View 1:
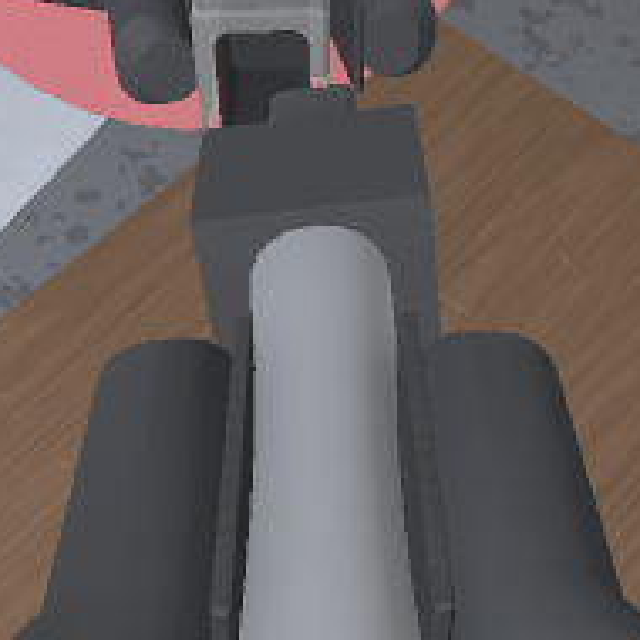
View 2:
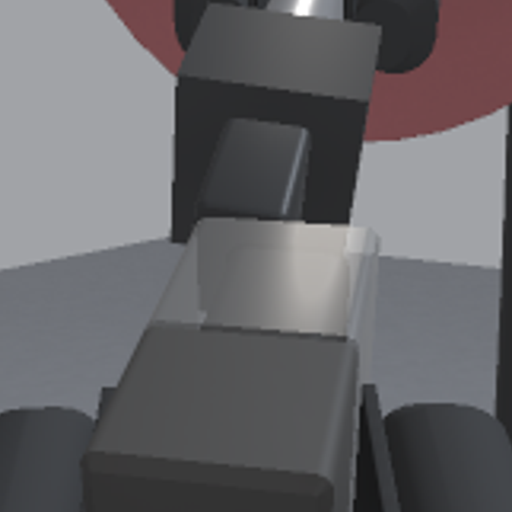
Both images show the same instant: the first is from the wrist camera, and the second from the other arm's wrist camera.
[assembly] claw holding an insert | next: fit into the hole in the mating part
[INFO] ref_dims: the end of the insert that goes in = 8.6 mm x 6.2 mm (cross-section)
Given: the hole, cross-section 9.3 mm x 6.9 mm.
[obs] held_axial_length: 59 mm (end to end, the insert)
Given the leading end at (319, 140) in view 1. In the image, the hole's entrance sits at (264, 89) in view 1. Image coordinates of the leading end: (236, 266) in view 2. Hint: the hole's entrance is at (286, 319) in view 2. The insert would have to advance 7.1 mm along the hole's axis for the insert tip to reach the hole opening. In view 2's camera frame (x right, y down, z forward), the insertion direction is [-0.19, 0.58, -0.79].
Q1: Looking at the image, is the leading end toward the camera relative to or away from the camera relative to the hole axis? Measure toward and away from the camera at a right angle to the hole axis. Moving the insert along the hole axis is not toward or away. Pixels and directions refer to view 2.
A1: Away

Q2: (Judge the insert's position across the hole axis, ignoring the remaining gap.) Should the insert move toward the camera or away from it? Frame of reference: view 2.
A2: toward

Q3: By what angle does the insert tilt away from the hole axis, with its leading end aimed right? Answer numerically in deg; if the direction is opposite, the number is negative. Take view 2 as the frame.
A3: 3

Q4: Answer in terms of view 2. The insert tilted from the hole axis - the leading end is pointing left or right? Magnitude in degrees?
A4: Right, 3°

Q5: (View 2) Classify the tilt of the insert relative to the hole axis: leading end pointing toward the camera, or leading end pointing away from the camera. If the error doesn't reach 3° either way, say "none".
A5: Away

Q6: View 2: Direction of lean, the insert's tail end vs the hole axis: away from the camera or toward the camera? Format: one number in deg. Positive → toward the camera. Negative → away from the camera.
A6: 7

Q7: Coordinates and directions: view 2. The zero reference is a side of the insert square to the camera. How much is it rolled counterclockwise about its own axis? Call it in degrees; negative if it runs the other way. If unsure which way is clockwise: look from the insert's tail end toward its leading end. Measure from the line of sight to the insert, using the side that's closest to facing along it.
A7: -10

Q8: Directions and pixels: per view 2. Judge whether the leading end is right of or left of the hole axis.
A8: Left

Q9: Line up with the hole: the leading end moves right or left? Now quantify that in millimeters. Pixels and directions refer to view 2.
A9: Right, 4 mm

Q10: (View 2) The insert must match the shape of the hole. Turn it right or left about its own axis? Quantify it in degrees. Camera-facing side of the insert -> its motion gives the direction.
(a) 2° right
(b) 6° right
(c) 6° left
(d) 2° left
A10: c

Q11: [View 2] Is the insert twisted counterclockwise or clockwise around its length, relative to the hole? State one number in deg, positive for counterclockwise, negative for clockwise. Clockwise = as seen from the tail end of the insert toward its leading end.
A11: 6

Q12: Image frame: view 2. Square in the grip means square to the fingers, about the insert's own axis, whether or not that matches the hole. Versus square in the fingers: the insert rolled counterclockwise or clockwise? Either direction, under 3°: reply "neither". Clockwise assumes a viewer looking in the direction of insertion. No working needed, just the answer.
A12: Counterclockwise
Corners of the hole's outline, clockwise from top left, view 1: (215, 35), (305, 33), (309, 139), (225, 140)
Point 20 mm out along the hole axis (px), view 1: (255, 243)
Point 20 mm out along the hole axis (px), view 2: (325, 187)
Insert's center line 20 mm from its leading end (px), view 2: (279, 121)
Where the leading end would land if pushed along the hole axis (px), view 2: (215, 318)
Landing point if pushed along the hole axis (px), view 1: (319, 91)

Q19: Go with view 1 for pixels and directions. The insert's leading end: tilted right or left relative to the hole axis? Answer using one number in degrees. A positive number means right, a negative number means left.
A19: 0
